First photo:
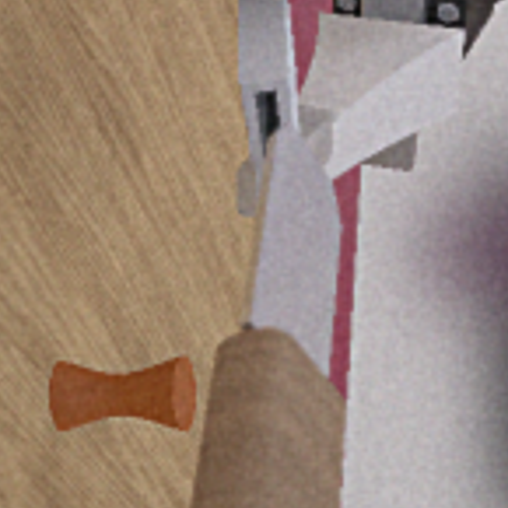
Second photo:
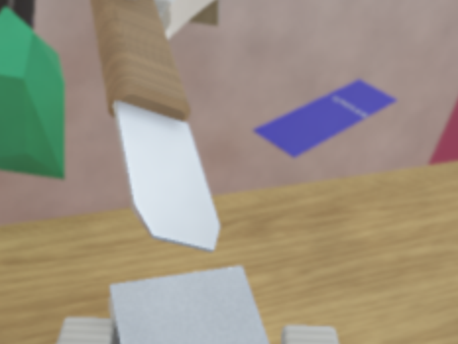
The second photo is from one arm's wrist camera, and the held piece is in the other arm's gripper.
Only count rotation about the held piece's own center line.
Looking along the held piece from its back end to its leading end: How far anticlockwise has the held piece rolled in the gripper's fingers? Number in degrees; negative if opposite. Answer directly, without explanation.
32
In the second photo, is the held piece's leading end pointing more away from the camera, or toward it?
Toward
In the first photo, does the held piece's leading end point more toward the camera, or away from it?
Away
